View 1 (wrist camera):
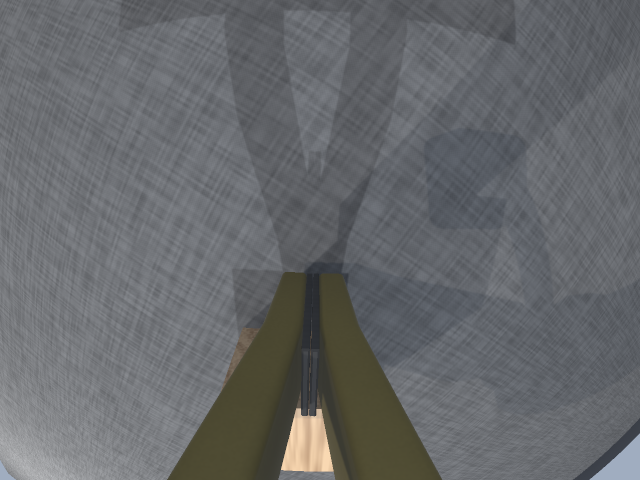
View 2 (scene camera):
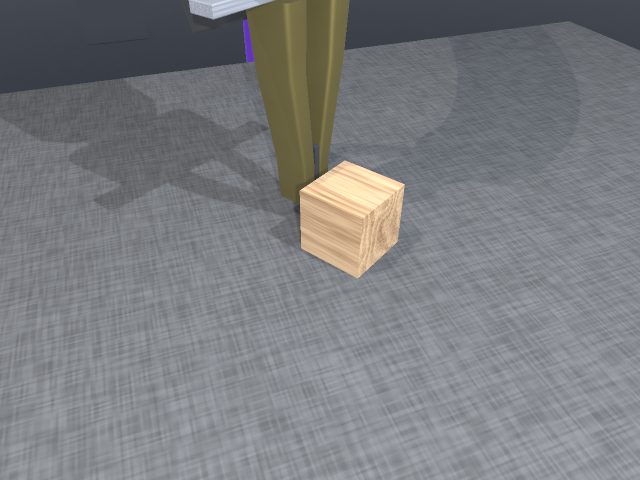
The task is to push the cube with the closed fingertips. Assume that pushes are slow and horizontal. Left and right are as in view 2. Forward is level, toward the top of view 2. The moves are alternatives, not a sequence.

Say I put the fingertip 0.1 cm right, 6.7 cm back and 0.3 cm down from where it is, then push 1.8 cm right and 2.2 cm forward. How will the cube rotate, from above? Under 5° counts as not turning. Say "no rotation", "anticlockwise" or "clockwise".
no rotation

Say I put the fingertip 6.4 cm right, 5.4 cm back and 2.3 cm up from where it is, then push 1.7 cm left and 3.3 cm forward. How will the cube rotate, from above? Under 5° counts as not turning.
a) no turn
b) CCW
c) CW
b

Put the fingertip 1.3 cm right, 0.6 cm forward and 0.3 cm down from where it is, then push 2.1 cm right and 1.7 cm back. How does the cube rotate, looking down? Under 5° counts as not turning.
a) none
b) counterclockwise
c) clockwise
c

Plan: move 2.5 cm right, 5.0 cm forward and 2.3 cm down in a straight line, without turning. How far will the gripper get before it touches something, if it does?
About 4.0 cm

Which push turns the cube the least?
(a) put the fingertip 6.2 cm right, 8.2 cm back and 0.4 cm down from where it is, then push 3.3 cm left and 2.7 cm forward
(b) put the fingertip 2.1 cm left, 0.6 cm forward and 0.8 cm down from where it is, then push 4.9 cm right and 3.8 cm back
(b)

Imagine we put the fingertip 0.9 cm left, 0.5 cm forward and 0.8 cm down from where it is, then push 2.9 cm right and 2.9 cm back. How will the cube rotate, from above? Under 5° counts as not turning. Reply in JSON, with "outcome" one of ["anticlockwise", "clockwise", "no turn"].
{"outcome": "no turn"}

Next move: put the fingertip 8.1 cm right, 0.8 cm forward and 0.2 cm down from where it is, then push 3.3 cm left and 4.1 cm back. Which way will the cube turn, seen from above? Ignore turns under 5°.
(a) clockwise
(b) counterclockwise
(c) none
a

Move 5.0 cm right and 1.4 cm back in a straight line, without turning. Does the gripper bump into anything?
Yes

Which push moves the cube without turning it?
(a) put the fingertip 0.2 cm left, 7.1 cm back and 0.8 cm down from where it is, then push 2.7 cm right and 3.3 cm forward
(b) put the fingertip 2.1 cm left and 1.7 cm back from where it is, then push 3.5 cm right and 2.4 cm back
(a)
